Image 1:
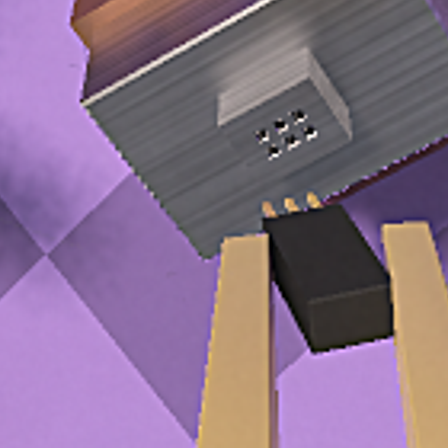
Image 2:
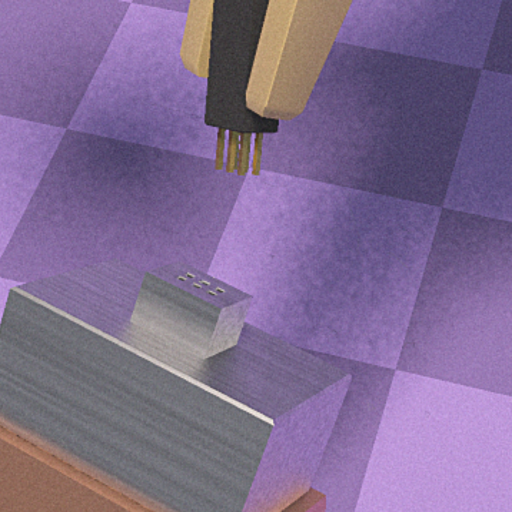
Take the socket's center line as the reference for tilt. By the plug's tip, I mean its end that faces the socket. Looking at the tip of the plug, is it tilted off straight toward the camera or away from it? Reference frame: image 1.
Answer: Away
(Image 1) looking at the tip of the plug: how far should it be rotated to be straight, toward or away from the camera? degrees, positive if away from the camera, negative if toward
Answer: -7°
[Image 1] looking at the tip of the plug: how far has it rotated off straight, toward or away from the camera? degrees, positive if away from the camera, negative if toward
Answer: +7°
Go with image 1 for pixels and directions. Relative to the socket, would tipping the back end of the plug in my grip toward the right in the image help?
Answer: No
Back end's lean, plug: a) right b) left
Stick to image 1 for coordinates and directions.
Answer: a
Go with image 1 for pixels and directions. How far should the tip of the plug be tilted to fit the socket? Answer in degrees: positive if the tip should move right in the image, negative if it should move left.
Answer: +13°
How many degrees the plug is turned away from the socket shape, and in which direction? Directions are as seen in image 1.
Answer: 27° clockwise
